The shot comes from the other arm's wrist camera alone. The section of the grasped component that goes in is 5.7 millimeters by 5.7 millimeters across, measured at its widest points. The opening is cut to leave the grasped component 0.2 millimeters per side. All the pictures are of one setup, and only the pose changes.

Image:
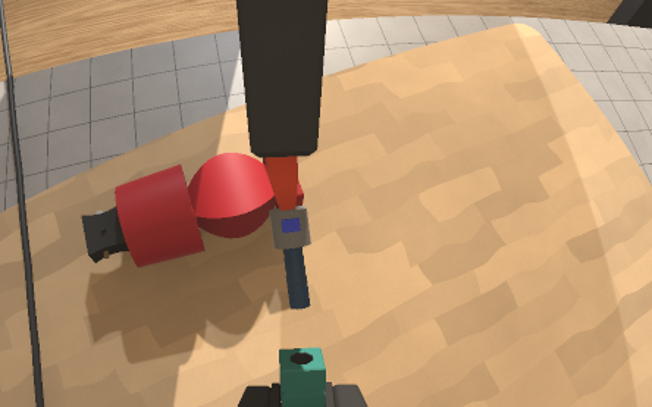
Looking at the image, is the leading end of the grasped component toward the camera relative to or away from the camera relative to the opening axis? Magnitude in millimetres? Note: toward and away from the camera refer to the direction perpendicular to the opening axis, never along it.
away, 10.4 mm
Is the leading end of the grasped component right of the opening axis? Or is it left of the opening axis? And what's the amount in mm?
left, 0.2 mm
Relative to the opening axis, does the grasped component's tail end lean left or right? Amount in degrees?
left, 6 degrees

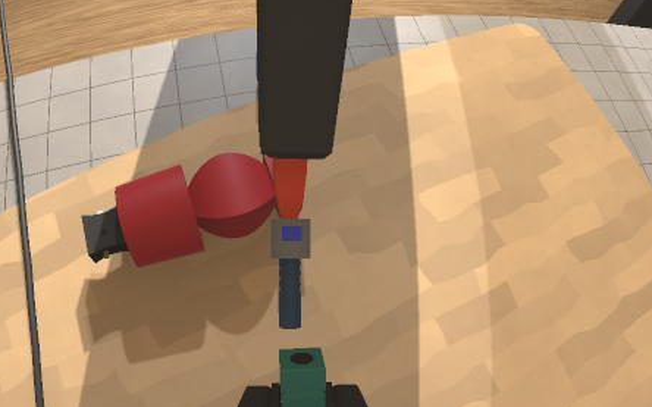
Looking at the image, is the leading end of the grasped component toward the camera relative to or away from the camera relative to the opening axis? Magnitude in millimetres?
toward, 3.0 mm
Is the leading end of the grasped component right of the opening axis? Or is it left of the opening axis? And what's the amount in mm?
left, 2.9 mm
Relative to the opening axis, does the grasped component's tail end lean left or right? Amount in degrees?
right, 1 degree

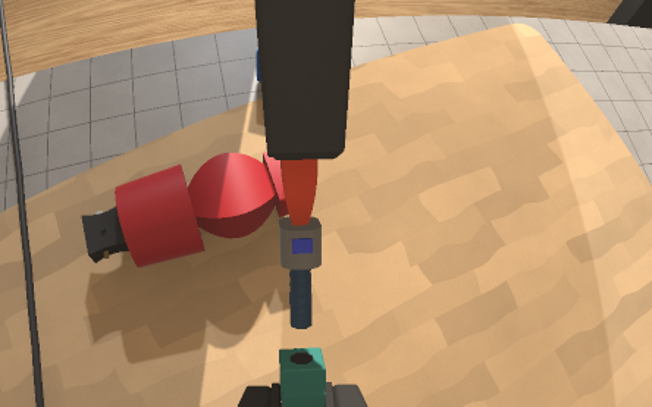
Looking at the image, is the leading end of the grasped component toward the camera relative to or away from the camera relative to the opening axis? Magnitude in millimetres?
0.0 mm
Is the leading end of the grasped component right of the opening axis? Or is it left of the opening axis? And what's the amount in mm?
0.0 mm
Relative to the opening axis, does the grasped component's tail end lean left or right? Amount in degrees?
0 degrees

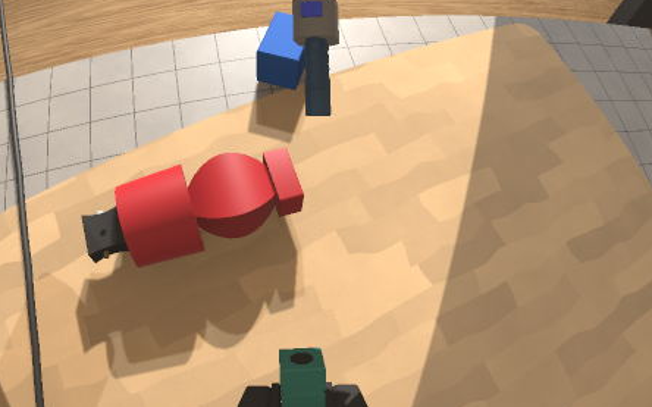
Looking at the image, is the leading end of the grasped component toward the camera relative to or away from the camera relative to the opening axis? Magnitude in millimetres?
away, 0.6 mm
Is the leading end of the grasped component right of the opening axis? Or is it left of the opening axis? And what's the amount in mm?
right, 4.8 mm
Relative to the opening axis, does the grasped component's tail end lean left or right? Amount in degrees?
0 degrees

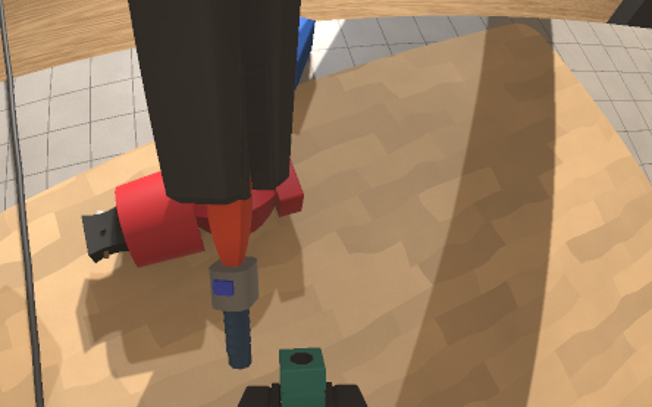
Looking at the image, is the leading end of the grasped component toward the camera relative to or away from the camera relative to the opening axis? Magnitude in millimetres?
toward, 4.8 mm
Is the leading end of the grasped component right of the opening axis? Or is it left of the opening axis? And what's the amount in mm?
left, 16.6 mm
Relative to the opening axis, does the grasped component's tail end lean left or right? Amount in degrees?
0 degrees

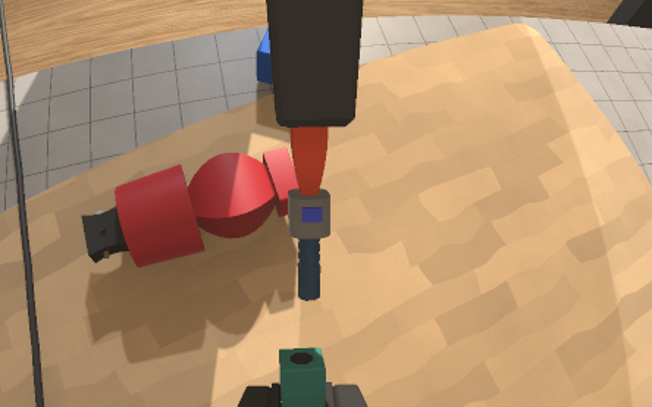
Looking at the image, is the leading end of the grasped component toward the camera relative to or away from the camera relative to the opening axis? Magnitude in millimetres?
away, 2.9 mm
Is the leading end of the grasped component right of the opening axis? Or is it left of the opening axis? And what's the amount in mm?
right, 2.2 mm
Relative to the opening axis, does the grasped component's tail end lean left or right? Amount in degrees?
0 degrees

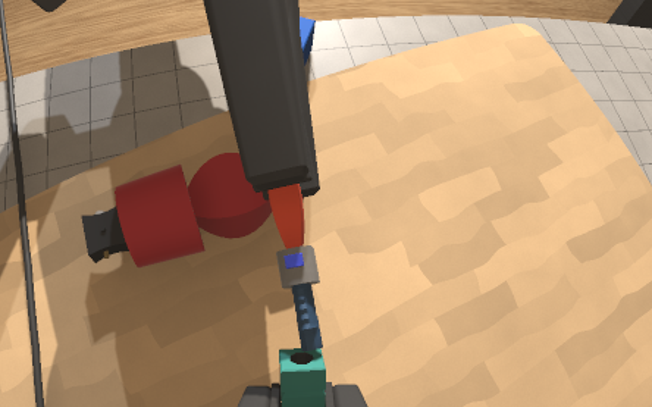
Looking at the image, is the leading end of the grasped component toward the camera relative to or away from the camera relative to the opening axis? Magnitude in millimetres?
away, 1.5 mm
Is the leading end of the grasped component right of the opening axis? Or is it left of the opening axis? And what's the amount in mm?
right, 3.1 mm
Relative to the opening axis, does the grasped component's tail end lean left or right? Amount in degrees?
left, 9 degrees

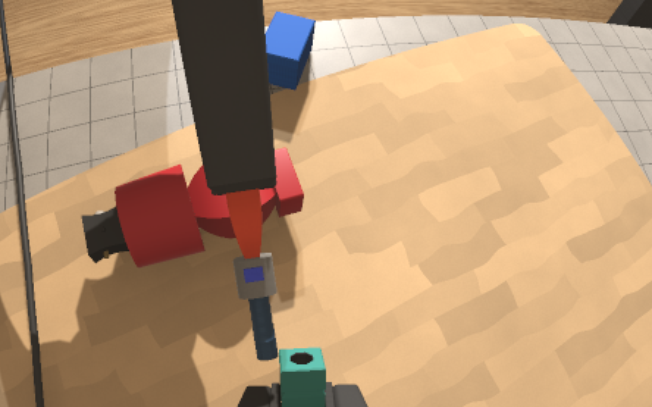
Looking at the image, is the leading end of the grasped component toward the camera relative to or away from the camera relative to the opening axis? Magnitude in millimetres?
toward, 0.4 mm
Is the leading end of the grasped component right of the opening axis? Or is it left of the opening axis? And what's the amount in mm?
left, 9.2 mm
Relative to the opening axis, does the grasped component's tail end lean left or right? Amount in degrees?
left, 6 degrees
